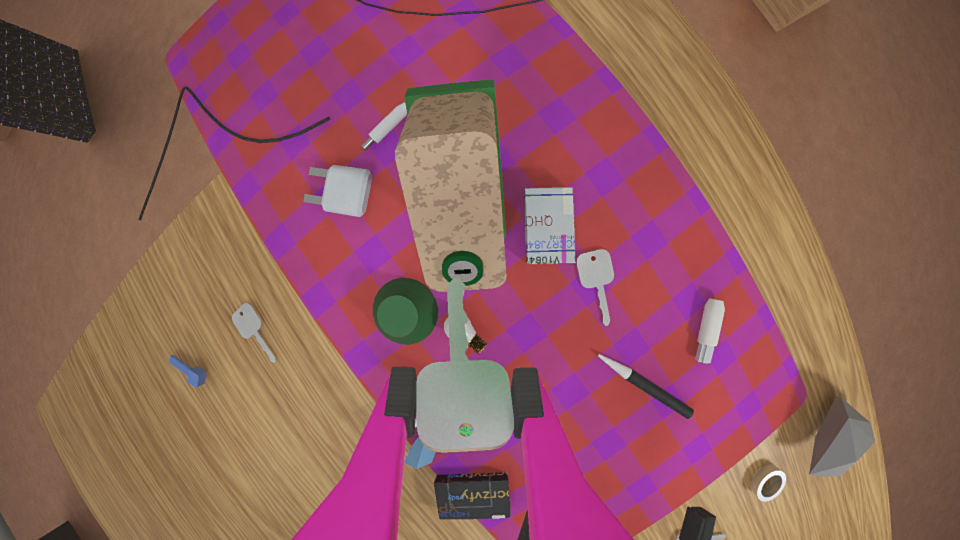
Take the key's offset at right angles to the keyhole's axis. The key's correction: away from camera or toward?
Away from the camera.
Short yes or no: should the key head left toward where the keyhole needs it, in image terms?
No
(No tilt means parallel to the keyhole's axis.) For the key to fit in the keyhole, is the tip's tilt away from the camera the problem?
No
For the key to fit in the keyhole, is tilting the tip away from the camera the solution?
Yes
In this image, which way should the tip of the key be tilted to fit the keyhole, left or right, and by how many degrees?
Right, 5.1 degrees
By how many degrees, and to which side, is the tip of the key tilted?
5.1° to the left
